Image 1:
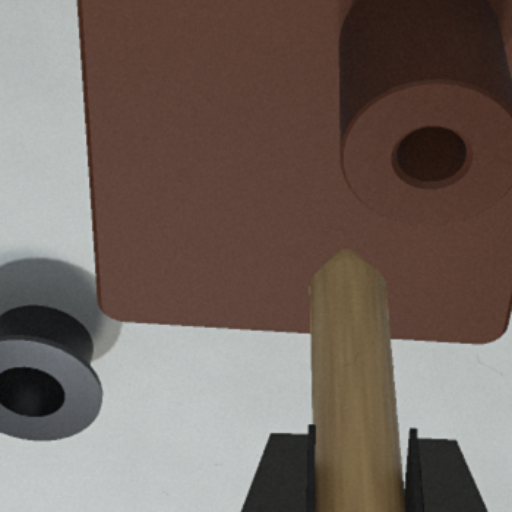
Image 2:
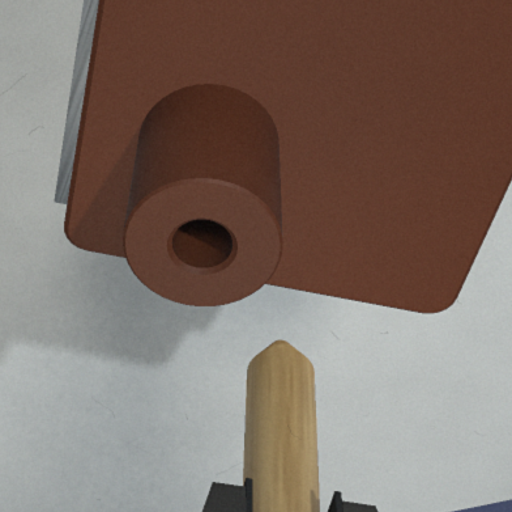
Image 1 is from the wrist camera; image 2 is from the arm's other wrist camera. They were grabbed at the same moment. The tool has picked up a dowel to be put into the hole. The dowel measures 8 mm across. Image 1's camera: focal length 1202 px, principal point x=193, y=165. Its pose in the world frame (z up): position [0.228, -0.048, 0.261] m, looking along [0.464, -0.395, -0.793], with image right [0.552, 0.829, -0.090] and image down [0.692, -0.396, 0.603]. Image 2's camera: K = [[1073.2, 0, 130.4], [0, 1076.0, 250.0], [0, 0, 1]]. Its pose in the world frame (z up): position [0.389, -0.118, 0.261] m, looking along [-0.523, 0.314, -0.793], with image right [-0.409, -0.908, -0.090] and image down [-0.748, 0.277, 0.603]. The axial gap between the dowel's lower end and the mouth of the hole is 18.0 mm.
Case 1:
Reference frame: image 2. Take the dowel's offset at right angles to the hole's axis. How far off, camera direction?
2 mm too far from the camera.

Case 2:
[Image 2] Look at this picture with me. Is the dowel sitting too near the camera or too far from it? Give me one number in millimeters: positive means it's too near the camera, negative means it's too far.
-2 mm

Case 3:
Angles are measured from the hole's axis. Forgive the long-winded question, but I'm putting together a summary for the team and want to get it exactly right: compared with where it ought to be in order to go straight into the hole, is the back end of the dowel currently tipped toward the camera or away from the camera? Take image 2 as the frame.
Toward

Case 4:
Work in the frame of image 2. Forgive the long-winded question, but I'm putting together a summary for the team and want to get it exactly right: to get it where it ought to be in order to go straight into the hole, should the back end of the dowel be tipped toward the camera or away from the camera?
Away

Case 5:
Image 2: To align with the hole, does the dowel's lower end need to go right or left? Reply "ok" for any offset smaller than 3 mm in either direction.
Left

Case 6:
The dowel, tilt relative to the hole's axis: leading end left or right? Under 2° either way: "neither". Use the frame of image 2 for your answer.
neither
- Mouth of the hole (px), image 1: x=431, y=157
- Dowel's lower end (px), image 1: x=346, y=257
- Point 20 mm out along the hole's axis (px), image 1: x=444, y=270
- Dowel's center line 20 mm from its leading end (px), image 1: x=353, y=401
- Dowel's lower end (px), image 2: x=280, y=347
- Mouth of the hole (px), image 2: x=202, y=247
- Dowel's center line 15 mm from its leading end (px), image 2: x=280, y=435
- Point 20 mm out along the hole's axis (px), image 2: x=196, y=346
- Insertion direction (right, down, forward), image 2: [0.09, -0.60, 0.79]
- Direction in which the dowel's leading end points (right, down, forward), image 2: [0.11, -0.57, 0.81]
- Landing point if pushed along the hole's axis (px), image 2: x=277, y=257
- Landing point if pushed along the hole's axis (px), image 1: x=344, y=157
